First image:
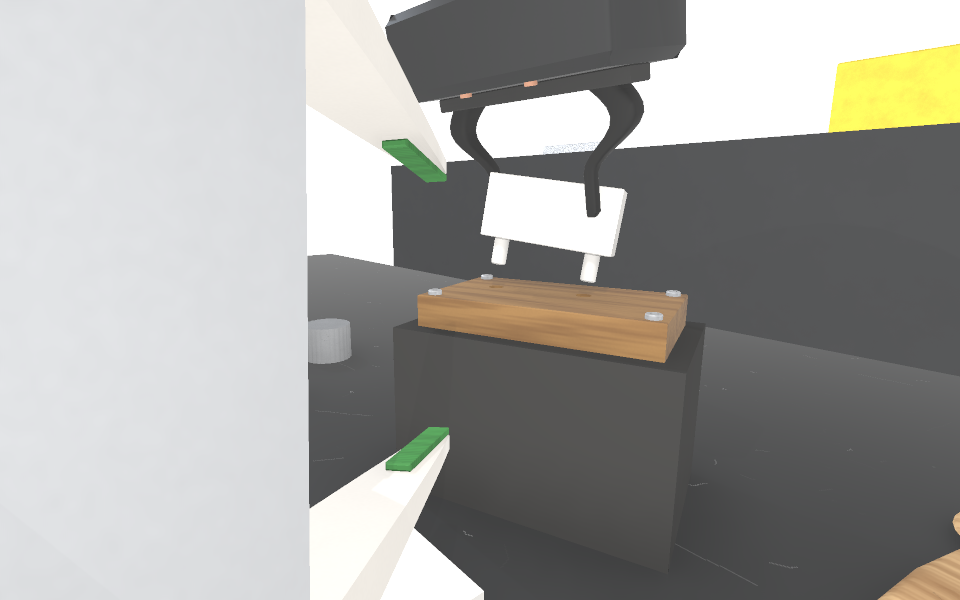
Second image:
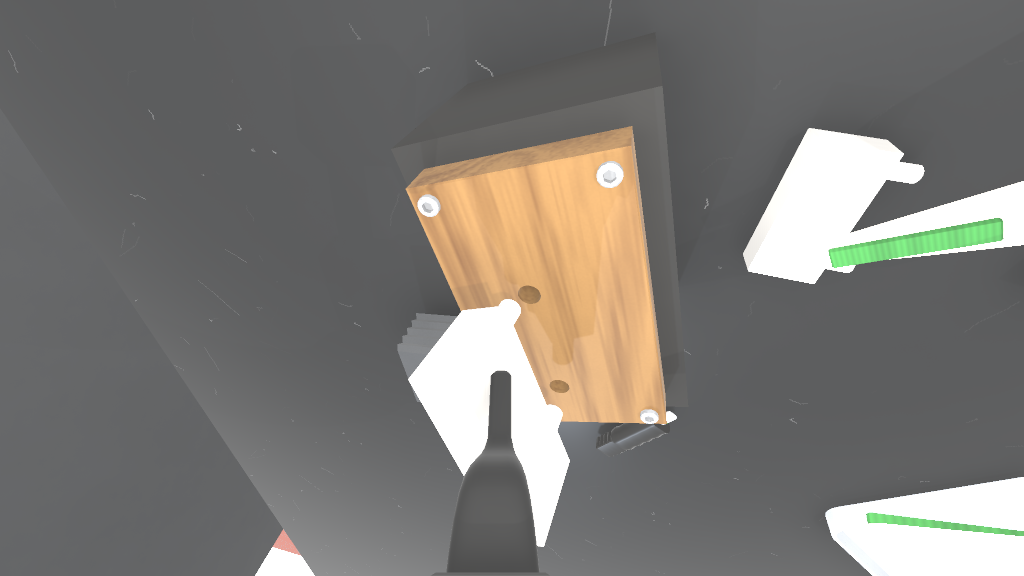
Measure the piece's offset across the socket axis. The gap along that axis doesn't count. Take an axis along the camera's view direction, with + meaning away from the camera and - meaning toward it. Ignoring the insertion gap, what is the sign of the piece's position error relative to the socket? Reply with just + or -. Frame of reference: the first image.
+
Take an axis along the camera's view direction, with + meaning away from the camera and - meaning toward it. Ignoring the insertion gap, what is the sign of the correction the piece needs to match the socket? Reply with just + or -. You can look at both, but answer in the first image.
-
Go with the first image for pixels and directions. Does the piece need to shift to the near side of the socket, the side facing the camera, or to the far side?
near
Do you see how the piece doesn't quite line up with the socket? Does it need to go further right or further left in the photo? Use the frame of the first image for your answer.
It needs to go further left.
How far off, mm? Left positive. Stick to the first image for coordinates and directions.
-1 mm
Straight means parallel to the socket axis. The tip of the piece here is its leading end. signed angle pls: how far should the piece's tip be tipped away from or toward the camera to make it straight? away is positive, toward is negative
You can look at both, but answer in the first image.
+3°
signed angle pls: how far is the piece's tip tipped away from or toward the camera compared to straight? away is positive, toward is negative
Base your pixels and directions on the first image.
-3°
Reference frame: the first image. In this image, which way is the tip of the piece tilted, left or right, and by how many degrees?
Left, 8 degrees
